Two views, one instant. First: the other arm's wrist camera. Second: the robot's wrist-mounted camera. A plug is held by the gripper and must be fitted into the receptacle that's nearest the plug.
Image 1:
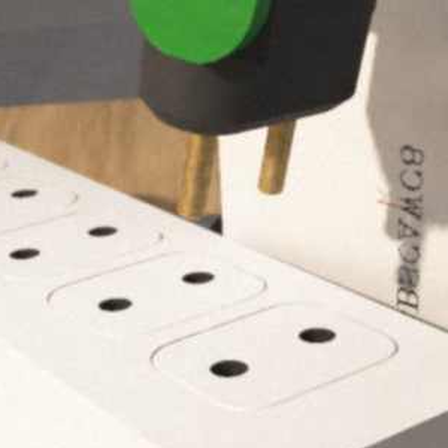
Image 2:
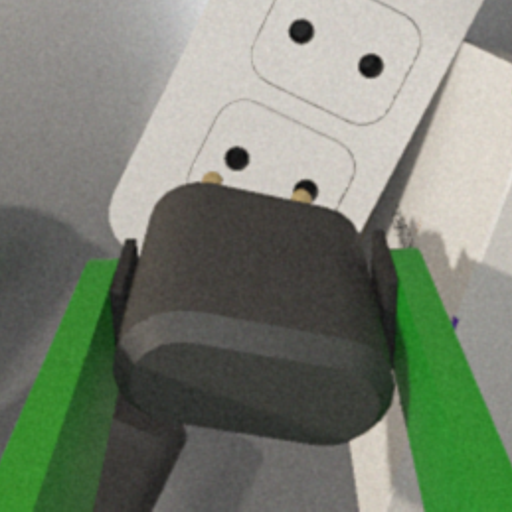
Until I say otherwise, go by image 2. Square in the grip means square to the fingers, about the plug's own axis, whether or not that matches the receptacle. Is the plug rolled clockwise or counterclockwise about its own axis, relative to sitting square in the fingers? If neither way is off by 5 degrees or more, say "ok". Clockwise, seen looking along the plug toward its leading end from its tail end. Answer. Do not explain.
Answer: clockwise

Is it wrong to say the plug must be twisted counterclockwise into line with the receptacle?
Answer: Yes

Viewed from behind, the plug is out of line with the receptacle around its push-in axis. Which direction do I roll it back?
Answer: Clockwise

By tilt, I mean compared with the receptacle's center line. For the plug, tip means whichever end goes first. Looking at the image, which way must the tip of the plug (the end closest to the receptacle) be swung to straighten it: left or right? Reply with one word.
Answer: right

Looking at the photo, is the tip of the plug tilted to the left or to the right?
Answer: To the left.

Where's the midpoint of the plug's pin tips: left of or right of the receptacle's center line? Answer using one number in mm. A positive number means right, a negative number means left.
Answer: -3.2

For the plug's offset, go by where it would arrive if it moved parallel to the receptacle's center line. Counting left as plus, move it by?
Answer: -3.2 mm

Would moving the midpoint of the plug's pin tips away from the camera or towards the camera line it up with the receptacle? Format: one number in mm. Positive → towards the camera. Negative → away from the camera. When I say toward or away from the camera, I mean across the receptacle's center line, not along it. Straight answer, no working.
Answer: -5.2

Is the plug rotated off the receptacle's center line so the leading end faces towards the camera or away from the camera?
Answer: towards

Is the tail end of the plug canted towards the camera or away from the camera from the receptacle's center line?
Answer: away
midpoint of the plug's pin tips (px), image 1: (231, 203)
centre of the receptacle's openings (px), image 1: (274, 351)
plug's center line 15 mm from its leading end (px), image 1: (247, 111)
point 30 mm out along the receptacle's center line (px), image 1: (269, 179)
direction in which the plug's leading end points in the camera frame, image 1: [-0.14, 0.84, 0.53]
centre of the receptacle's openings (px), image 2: (271, 175)
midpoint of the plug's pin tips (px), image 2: (256, 188)
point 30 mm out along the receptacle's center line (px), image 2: (270, 219)
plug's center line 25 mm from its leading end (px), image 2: (256, 260)
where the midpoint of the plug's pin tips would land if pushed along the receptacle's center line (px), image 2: (260, 154)
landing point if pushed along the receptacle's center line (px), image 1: (237, 353)

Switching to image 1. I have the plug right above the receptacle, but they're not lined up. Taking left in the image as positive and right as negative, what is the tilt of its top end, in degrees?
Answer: -11°

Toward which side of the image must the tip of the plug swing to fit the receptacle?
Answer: Right
